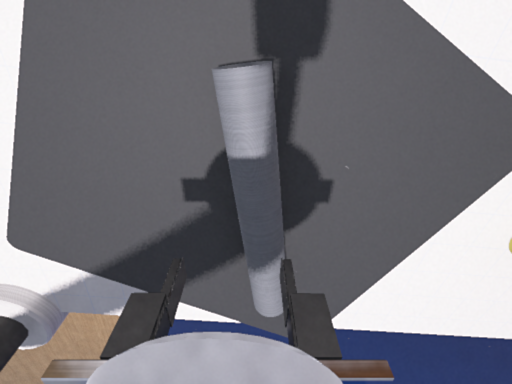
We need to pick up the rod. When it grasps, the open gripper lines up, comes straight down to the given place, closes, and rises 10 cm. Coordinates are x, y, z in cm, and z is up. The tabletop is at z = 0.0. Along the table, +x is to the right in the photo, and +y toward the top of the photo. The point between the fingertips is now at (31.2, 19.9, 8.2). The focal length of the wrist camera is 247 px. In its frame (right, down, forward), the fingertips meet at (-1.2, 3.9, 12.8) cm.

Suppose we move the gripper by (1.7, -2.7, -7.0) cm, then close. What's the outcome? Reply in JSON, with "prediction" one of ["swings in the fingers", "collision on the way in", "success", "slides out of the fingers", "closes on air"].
{"prediction": "success"}

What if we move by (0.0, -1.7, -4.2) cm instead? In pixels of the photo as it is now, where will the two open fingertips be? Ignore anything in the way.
(203, 237) and (273, 238)

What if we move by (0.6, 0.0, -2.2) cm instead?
(204, 237) and (286, 238)
